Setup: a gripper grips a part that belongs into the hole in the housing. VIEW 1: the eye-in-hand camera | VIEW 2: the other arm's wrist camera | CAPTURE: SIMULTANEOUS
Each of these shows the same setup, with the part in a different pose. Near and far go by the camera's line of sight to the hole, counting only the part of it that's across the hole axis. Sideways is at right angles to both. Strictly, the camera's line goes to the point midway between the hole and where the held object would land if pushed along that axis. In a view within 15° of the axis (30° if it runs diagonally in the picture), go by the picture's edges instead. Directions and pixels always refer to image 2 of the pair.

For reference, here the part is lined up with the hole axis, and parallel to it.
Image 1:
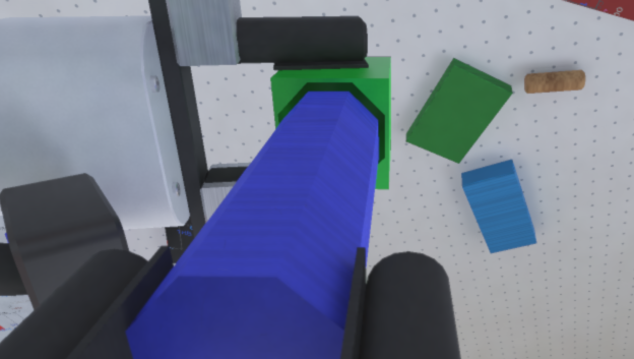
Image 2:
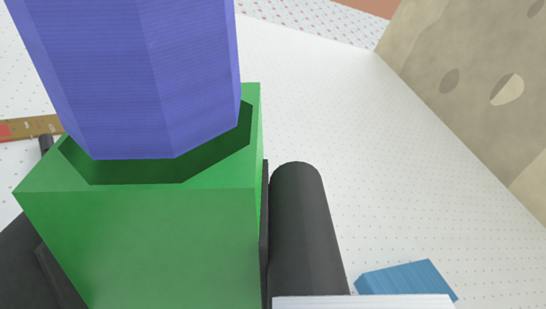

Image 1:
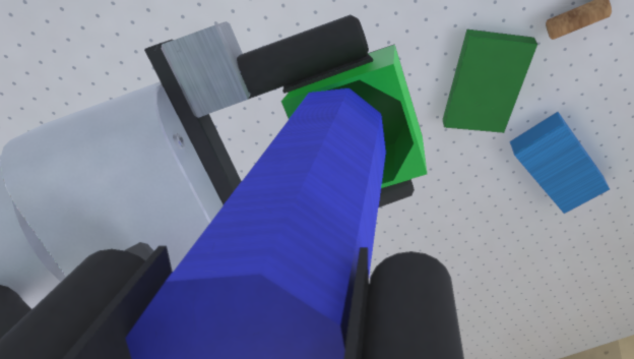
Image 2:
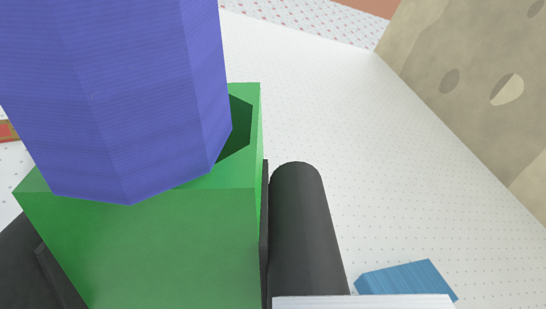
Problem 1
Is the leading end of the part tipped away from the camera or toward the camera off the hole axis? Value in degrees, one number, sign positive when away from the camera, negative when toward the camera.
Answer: +1.0

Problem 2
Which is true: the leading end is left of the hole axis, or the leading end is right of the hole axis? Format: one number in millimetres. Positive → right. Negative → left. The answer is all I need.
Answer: -4.3
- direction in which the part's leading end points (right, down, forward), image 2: [0.02, 0.79, 0.62]

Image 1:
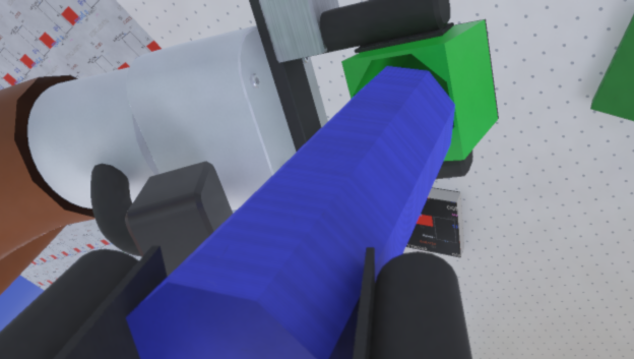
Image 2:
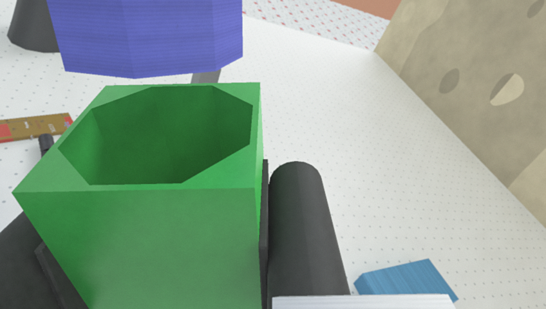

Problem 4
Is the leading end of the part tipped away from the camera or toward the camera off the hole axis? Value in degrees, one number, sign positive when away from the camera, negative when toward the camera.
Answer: -8.3

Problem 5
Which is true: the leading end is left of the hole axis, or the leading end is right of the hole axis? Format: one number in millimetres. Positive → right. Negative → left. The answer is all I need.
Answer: +1.7
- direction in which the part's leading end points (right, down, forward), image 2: [-0.02, 0.89, 0.46]

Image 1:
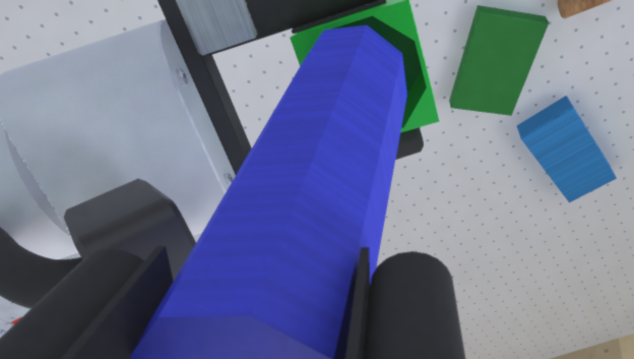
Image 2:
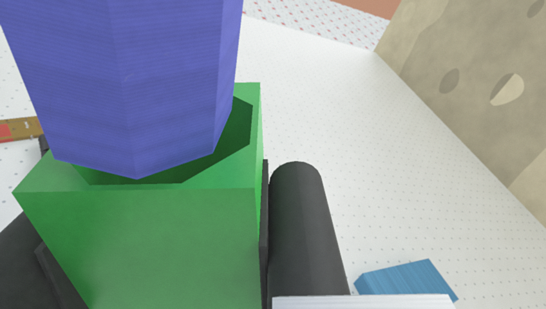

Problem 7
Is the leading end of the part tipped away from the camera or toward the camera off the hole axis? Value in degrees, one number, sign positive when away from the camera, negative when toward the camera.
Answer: +11.5

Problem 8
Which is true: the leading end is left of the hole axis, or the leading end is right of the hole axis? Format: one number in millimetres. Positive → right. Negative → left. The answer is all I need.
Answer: -3.1
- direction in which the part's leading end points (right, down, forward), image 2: [-0.17, 0.70, 0.70]

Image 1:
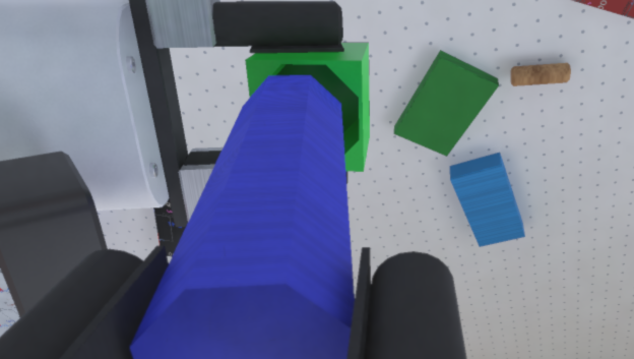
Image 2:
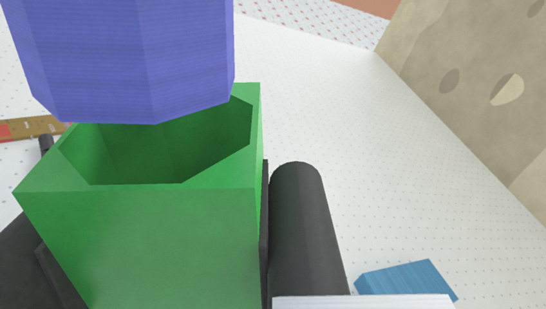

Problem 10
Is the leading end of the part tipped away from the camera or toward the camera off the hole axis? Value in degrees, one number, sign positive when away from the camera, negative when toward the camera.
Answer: -5.0

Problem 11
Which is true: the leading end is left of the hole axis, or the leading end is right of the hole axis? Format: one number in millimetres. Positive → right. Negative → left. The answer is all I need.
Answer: -1.5
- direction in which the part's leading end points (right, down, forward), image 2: [-0.03, 0.86, 0.51]
